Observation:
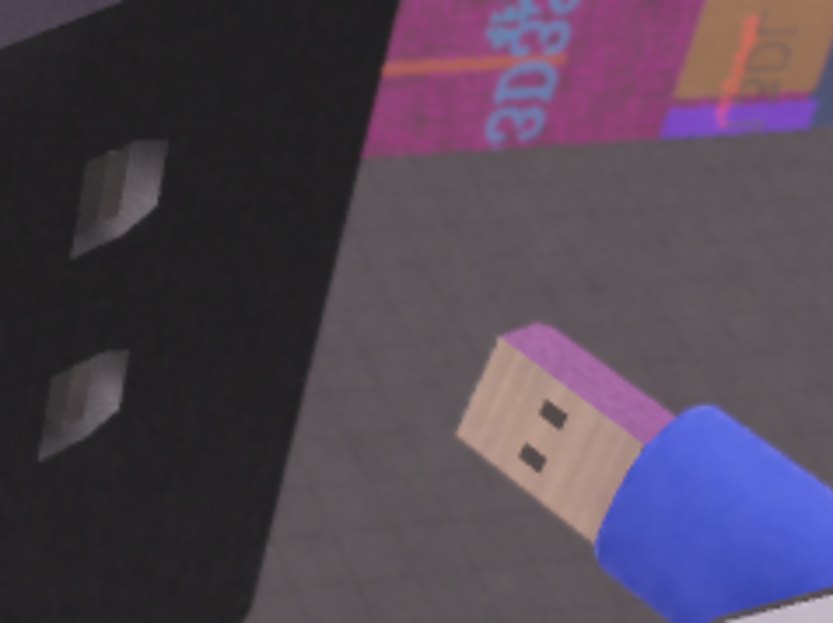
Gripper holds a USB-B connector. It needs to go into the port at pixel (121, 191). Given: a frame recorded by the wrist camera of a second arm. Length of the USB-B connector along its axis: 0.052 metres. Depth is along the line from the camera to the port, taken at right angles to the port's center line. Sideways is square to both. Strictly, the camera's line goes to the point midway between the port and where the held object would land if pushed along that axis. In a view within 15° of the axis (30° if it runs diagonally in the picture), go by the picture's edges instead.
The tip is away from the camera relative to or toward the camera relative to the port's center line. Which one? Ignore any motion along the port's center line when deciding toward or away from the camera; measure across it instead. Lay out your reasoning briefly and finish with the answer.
Tip at (505, 371), port at (121, 191)
Gap along the axis ≈ 27.5 mm
Pushed straight in, it lands at (222, 153)
Its miss has a component of 55.5 px away from the camera
Scale that way ≈ 7.15 px/mm
Offset = 55.5 / 7.15 = 7.8 mm
Answer: away
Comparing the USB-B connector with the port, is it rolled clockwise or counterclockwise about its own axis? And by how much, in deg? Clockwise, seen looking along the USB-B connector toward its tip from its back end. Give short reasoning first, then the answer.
Across its tip, its midline runs from (484, 419) to (528, 323)
Matched to the port, that would run from (492, 415) to (520, 327)
So it's rolled about 13° clockwise
Answer: clockwise, 13 deg
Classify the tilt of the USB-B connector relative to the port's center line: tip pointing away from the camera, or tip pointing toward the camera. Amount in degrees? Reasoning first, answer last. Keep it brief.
If it were straight, the USB-B connector would be seen about 68° from end-on
It's seen about 69° from end-on
Its back end leans 69 - 68 = 1° away from the camera, so its tip points toward the camera
Answer: toward, 1 deg
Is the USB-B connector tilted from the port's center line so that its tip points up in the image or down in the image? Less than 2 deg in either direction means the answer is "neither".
neither
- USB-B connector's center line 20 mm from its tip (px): (757, 562)
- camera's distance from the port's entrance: 16.5 cm
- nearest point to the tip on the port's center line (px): (405, 424)
